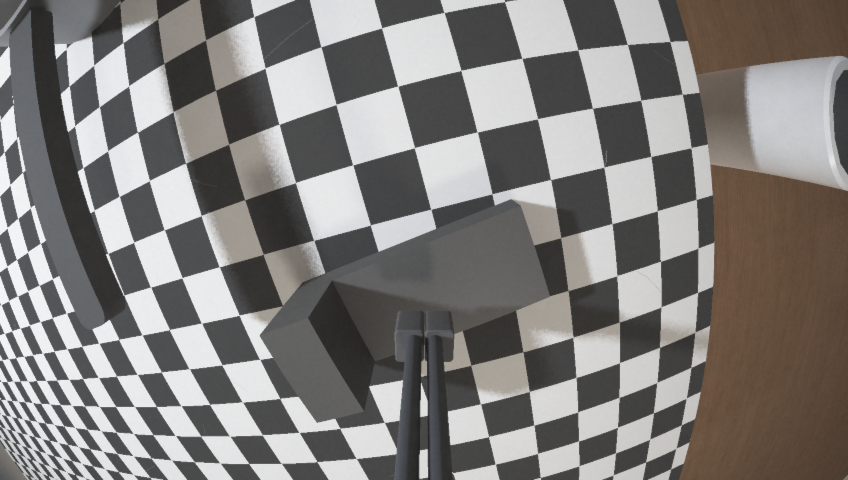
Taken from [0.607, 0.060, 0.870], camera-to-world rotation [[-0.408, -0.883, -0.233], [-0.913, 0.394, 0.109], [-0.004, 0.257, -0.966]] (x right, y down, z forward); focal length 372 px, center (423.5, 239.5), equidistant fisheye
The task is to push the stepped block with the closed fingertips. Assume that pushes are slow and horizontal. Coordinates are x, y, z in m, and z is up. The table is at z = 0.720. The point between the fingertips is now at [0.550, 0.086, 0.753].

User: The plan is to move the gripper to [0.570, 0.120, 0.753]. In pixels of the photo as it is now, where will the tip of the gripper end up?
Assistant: [316, 311]

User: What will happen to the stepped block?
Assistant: It slides along with almost no turn.
